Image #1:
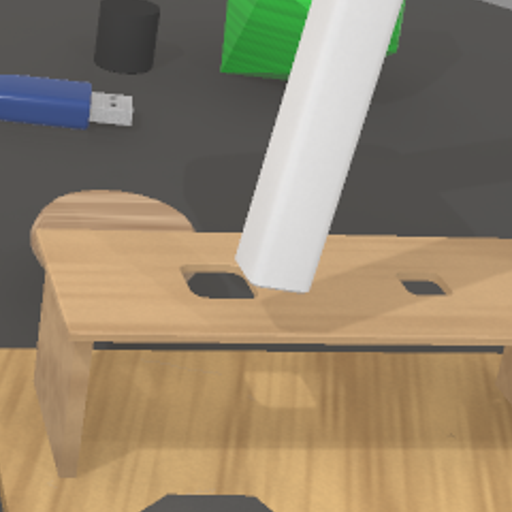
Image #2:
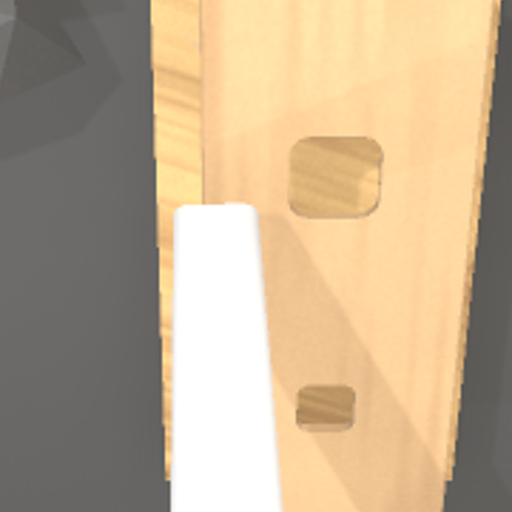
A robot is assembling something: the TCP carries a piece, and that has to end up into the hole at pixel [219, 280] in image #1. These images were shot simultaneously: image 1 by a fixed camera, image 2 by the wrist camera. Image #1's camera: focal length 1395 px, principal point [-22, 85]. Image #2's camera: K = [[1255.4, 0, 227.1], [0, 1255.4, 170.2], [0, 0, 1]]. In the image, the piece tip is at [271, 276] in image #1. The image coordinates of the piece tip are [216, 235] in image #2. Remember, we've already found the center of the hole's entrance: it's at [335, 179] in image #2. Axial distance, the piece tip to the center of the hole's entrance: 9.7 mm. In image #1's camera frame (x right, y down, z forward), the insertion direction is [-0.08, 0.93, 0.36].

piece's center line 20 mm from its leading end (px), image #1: [305, 164]
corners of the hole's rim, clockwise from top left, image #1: [177, 263], [242, 264], [262, 298], [194, 297]
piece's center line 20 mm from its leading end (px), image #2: [220, 344]
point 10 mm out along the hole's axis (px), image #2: [341, 216]
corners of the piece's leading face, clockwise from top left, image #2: [177, 205], [254, 204], [253, 264], [178, 265]
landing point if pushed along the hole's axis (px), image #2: [216, 198]
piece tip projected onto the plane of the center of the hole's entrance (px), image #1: [261, 327]

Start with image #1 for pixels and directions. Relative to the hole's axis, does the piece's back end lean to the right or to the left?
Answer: right

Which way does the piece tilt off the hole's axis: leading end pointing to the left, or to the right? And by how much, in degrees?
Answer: left, 7 deg

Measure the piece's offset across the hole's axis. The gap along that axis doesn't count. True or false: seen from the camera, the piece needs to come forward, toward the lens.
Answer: False

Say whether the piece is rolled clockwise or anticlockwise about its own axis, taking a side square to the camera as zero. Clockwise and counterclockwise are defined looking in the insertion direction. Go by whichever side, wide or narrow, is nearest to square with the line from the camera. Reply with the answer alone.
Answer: anticlockwise

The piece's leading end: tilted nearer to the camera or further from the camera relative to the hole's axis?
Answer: nearer

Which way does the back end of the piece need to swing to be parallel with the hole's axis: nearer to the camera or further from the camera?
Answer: nearer

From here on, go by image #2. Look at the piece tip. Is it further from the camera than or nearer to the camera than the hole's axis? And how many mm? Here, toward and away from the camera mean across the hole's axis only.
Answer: further, 1.6 mm

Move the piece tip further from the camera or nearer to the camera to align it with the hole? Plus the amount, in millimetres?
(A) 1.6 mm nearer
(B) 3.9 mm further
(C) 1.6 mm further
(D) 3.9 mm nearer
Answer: A
